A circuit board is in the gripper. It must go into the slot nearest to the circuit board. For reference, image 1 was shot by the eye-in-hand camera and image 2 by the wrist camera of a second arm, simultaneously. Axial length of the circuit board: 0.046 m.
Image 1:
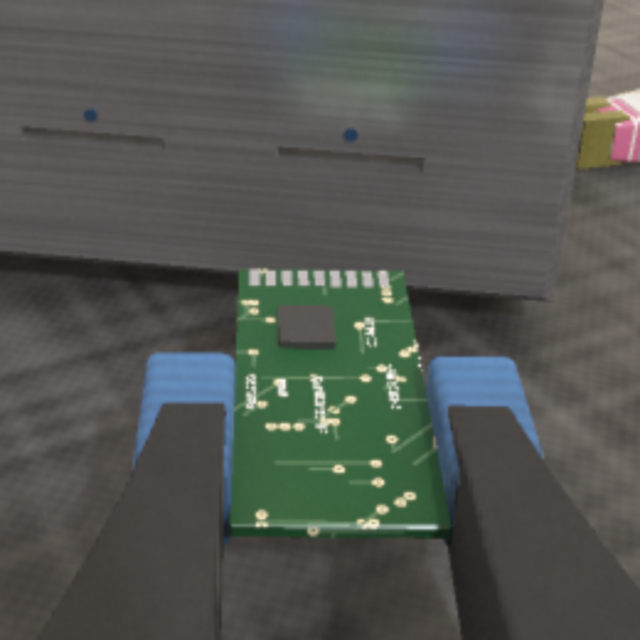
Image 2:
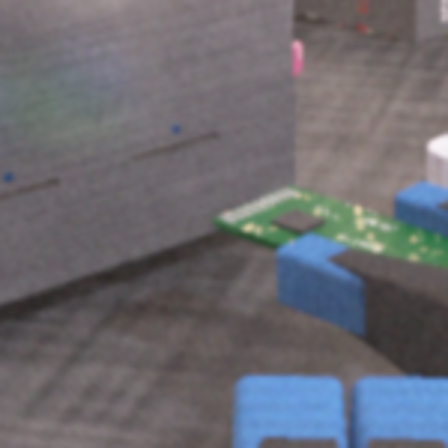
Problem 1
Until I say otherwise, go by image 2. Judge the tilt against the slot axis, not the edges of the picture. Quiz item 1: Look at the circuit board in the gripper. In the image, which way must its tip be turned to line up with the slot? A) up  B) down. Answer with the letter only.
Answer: A
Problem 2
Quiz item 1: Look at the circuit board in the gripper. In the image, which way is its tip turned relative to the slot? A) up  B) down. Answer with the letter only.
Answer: B
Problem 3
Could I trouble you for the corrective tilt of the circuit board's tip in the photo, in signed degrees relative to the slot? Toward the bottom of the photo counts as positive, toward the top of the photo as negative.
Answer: -3°
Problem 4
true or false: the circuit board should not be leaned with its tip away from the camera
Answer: false
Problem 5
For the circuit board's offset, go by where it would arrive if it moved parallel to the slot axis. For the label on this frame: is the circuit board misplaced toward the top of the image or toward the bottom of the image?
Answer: Bottom
